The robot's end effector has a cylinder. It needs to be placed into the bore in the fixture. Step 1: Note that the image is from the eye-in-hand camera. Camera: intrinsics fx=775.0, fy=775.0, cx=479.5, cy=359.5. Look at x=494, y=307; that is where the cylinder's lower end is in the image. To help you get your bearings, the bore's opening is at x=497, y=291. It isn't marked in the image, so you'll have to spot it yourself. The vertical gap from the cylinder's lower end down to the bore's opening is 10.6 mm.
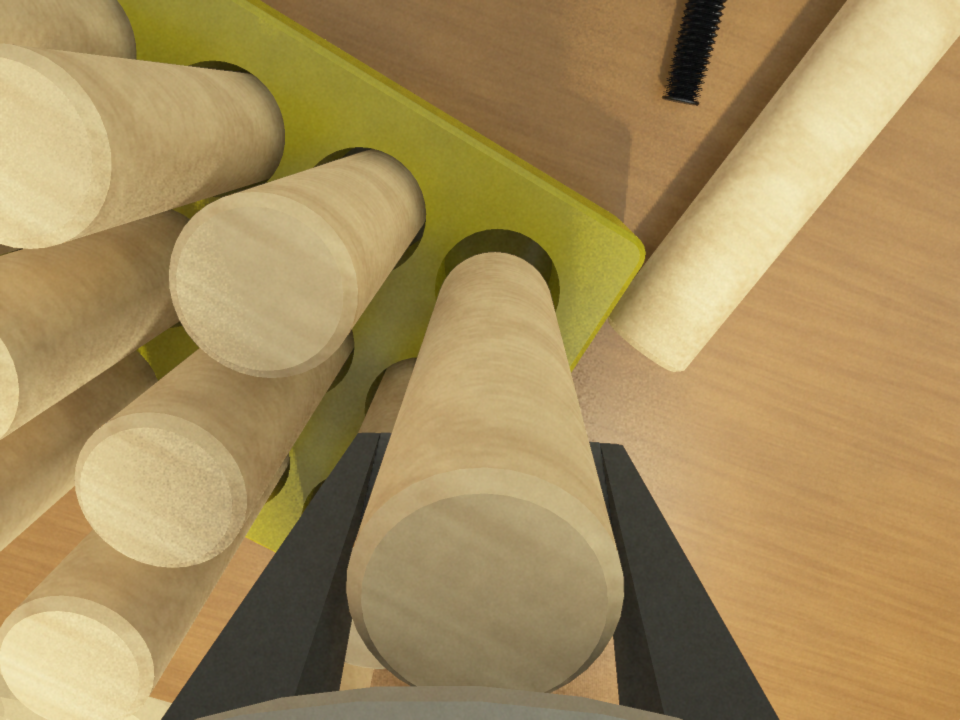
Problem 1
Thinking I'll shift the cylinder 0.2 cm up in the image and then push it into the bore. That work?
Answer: Yes. It's already straight, so go ahead.
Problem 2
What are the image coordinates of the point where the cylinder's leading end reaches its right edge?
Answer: x=544, y=307
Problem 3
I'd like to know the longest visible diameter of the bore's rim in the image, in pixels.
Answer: 125 px
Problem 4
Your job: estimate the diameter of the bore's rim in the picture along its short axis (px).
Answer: 121 px
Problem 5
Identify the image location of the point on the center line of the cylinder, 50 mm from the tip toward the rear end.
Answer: x=492, y=365
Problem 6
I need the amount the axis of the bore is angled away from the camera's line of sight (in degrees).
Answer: 13°
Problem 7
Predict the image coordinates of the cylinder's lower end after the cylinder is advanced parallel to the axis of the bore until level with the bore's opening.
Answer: x=495, y=298
